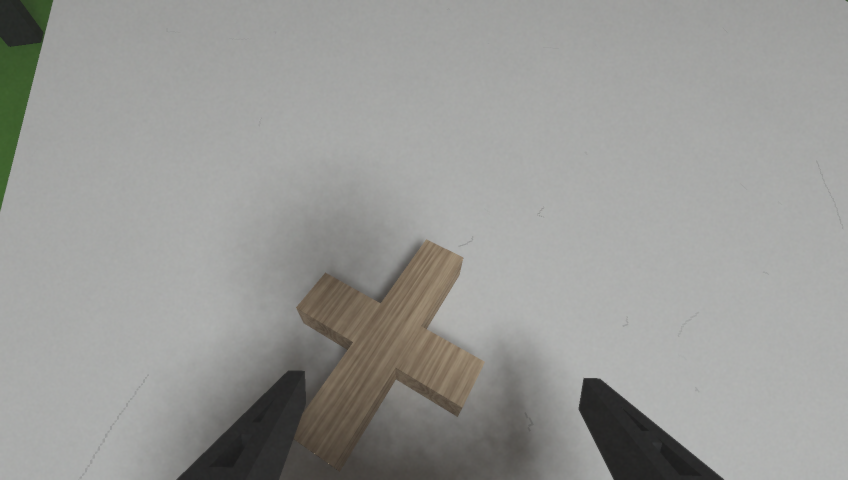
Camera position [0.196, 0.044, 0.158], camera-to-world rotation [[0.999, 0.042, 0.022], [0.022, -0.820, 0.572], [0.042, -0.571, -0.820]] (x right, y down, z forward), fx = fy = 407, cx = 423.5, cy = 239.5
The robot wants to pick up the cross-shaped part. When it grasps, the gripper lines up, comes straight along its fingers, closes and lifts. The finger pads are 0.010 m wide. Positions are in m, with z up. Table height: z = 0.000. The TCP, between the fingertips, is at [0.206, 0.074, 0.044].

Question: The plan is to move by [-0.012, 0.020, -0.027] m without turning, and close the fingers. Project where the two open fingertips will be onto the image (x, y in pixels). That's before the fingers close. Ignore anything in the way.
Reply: [298, 348] and [510, 354]

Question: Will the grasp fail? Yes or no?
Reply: Yes

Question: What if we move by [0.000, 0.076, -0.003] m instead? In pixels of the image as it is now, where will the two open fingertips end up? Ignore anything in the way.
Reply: [344, 186] and [538, 193]

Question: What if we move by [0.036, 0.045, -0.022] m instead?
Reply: [435, 285] and [629, 291]
